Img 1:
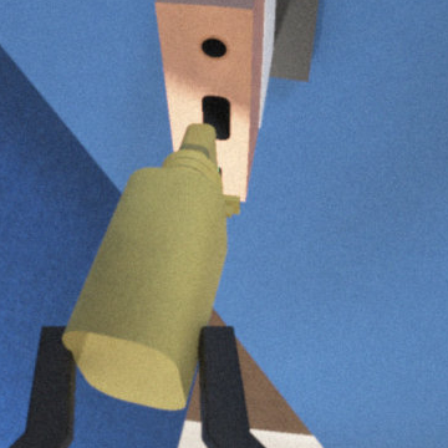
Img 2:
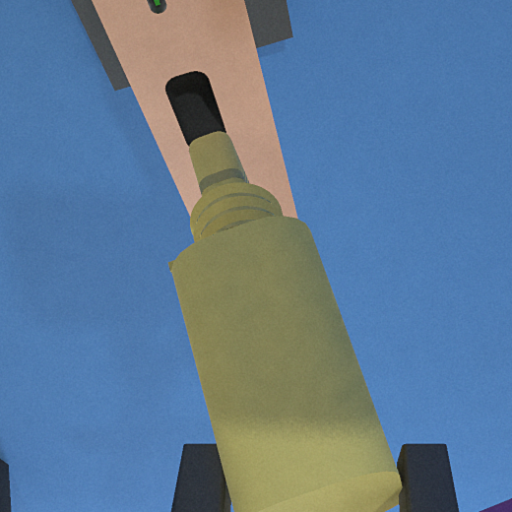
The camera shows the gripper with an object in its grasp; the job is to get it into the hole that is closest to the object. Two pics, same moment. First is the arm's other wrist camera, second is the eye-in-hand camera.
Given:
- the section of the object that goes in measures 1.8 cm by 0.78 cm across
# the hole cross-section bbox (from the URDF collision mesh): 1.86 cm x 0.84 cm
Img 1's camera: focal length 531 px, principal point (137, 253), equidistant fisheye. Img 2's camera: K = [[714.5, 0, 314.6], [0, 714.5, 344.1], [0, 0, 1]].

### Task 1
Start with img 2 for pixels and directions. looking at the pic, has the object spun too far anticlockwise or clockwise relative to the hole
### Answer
anticlockwise

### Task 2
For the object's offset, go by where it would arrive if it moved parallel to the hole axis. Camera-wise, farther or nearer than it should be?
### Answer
Farther

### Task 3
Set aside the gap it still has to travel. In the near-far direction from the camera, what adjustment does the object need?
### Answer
Move it nearer the camera.

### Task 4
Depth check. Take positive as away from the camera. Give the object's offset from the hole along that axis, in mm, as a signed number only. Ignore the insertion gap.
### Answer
+2

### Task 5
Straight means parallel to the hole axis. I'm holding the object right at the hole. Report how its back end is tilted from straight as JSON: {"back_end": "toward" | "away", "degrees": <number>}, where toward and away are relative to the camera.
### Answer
{"back_end": "away", "degrees": 6}

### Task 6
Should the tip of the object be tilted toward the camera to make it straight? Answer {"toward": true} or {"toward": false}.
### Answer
{"toward": false}

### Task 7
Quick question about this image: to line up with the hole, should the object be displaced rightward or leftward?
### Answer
It should be displaced leftward.

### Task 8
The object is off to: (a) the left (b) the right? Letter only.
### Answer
b

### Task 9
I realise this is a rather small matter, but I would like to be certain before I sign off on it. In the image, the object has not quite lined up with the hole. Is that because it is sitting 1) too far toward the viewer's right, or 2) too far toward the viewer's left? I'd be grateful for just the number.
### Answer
1

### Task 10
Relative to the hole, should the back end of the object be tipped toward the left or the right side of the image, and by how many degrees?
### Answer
Toward the left side, 2 degrees

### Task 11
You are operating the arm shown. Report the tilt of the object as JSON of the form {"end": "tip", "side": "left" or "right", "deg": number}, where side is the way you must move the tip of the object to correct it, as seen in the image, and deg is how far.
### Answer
{"end": "tip", "side": "right", "deg": 2}

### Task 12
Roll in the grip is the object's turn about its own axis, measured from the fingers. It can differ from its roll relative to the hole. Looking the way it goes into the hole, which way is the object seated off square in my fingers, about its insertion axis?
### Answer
Counterclockwise

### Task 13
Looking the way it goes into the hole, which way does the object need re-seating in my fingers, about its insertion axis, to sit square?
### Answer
Clockwise
